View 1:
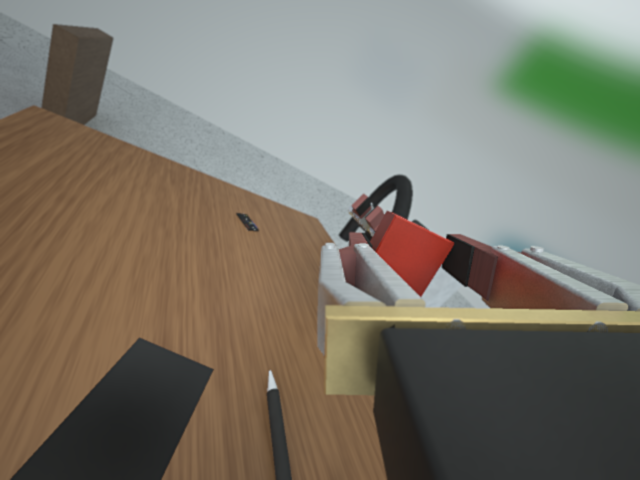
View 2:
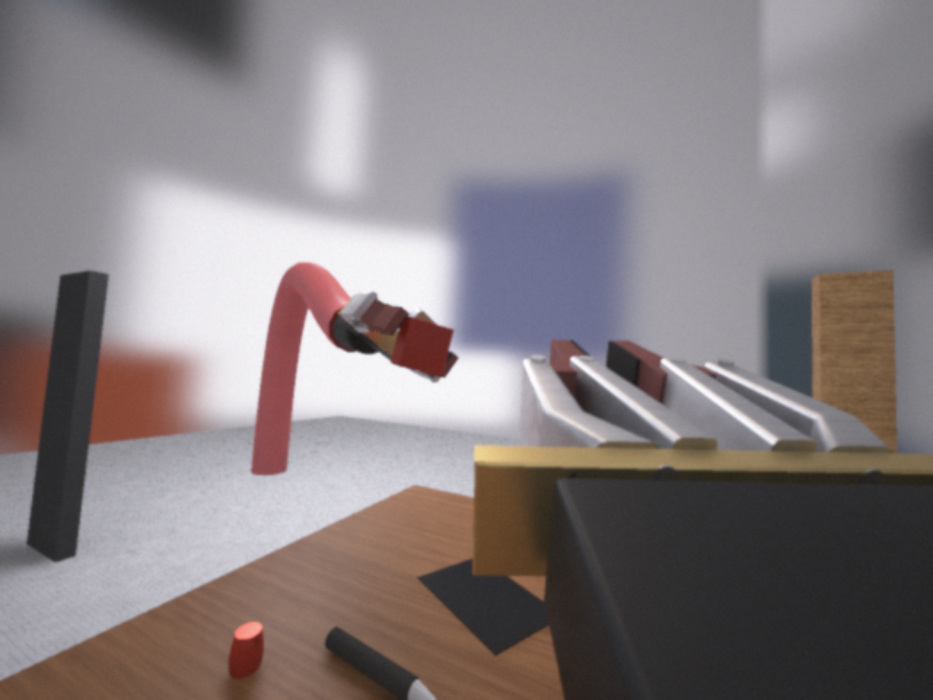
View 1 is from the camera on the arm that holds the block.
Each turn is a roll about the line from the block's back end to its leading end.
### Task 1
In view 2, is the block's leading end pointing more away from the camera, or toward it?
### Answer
toward
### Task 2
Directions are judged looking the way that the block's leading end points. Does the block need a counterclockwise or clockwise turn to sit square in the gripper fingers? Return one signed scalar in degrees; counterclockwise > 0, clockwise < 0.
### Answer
24
